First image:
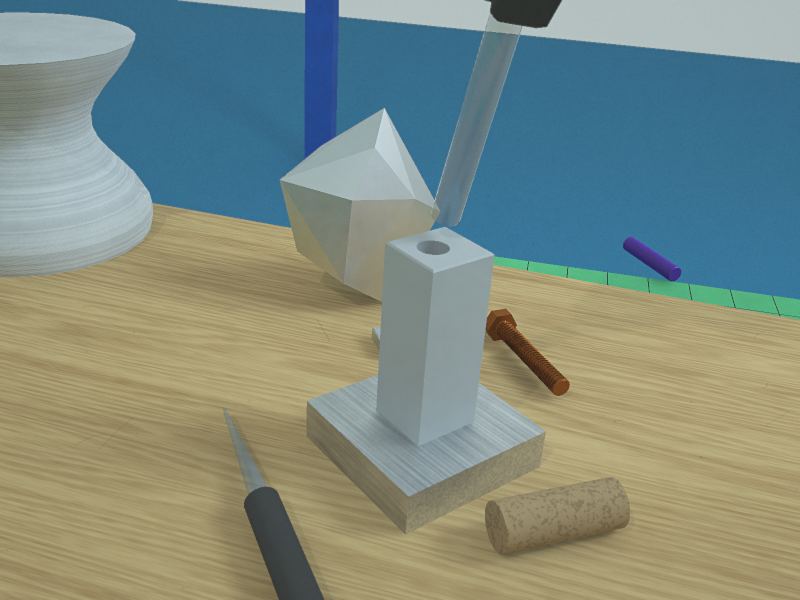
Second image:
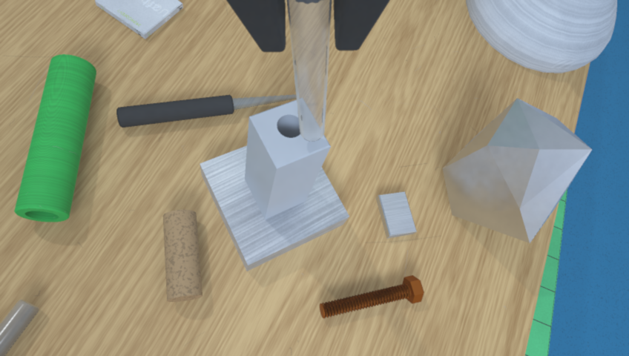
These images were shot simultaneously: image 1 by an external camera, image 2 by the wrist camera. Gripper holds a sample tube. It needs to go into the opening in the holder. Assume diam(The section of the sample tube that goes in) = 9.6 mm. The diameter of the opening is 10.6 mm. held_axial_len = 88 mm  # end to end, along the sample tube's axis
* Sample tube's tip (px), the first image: [444, 218]
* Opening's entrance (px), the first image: [433, 247]
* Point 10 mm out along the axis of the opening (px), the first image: [435, 218]
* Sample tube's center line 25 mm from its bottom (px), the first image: [466, 149]
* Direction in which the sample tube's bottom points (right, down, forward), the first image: [-0.22, 0.77, 0.59]
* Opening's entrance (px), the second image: [290, 126]
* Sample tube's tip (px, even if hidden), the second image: [312, 130]
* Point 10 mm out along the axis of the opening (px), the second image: [293, 113]
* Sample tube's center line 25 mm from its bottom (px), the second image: [311, 102]
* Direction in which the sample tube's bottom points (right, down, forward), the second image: [0.00, 0.26, 0.97]
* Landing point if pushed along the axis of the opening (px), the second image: [309, 138]
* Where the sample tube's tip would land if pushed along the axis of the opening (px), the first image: [443, 236]

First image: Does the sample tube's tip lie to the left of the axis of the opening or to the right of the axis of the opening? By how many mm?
2.9 mm right

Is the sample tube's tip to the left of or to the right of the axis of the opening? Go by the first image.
Right

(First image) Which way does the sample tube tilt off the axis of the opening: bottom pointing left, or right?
Left

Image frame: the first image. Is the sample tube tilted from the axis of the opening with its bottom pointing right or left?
Left

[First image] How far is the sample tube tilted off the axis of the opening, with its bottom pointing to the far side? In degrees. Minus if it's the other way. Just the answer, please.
8

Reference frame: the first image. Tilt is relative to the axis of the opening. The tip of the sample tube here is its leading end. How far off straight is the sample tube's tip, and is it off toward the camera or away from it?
8°, away from the camera

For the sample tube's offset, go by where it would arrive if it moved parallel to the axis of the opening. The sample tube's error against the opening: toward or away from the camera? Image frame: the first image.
Away

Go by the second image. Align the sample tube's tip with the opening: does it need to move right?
No

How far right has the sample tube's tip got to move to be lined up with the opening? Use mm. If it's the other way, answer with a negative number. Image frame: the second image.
-8.8
